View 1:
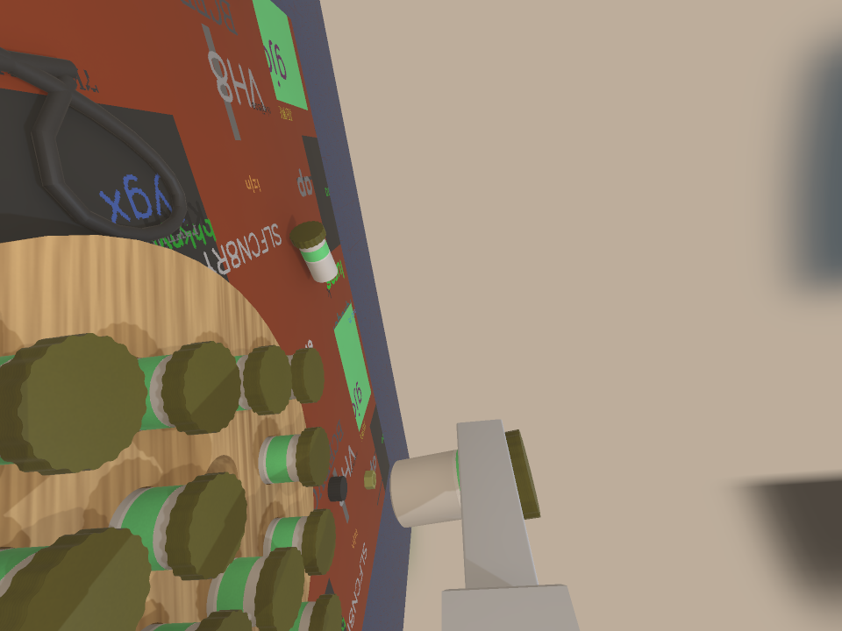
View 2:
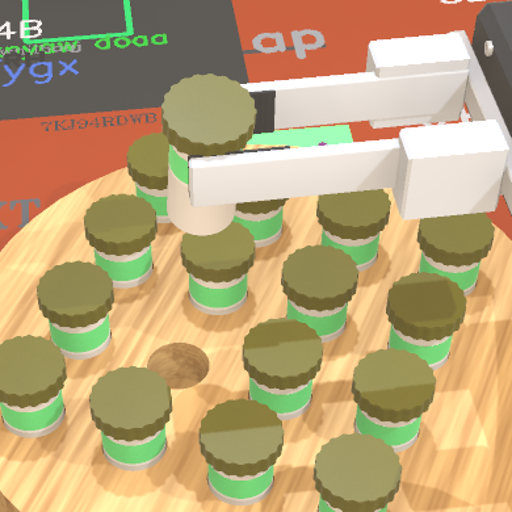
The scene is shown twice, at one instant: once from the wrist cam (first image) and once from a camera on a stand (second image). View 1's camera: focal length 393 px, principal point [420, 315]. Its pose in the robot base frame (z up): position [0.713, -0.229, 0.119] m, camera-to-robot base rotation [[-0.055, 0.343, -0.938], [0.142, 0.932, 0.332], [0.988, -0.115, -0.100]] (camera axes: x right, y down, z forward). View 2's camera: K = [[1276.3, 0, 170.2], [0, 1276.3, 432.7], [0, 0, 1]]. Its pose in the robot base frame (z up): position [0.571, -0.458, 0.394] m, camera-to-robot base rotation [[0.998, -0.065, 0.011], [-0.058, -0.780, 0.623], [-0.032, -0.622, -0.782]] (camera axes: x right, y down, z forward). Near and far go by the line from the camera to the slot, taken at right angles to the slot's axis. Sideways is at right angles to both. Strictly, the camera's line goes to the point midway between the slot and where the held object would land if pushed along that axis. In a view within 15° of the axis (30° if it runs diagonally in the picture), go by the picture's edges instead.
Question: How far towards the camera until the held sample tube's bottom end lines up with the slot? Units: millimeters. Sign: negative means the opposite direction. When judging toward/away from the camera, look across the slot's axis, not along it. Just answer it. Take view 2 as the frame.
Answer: 2
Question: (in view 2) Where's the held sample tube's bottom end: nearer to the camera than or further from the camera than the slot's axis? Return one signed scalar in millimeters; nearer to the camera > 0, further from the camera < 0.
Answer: -2
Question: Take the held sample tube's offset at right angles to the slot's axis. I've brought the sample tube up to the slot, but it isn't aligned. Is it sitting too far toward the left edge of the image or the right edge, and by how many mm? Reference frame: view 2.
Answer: The right edge, 10 mm
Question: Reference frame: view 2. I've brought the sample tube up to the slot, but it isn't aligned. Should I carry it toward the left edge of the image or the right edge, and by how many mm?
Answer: The left edge, 10 mm
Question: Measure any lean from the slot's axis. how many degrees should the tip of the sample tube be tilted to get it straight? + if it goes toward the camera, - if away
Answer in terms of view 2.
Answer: +9°
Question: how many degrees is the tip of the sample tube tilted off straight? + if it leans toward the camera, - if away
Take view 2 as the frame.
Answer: -9°
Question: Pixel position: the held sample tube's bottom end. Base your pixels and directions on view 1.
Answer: [400, 493]
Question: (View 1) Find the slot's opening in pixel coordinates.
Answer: [221, 485]
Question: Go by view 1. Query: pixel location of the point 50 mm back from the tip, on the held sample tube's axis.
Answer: [526, 471]
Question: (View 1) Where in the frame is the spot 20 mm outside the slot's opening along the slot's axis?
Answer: [264, 482]
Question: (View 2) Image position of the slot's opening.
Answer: [178, 365]
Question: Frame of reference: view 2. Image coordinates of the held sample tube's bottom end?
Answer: [200, 209]
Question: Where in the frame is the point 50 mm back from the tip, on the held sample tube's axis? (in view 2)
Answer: [208, 110]
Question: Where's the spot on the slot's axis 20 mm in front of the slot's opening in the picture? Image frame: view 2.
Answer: [176, 331]
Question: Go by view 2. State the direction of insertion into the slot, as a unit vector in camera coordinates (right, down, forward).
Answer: [0.03, 0.62, 0.78]
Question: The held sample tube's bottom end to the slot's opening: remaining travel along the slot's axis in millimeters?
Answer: 81 mm
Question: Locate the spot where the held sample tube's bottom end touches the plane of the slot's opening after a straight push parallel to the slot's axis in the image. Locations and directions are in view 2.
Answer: [203, 361]
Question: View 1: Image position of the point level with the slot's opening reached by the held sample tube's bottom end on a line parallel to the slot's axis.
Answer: [209, 506]
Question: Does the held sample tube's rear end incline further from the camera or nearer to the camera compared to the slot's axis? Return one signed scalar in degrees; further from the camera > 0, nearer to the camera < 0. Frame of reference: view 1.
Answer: -9
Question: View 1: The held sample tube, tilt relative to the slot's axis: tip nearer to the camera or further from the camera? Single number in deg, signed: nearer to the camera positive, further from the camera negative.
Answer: -9
